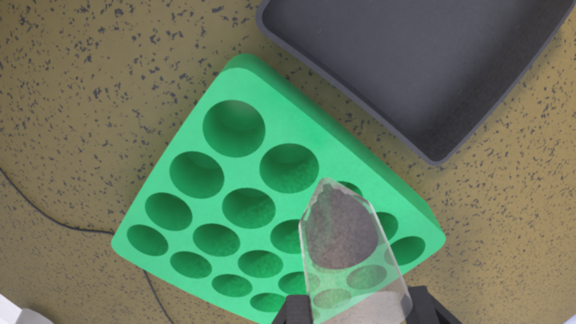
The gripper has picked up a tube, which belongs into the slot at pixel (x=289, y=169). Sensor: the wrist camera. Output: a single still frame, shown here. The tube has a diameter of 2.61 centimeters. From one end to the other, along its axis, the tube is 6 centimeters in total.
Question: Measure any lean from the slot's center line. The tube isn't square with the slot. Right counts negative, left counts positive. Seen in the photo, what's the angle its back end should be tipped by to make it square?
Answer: 3°
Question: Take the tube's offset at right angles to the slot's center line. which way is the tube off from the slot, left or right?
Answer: right
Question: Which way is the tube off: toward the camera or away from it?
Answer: Toward the camera, 2 mm.
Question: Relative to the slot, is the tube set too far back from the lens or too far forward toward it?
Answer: Too far forward toward the lens, 2 mm.
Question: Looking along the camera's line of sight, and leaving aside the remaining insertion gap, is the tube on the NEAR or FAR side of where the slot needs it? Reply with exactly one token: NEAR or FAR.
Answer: NEAR
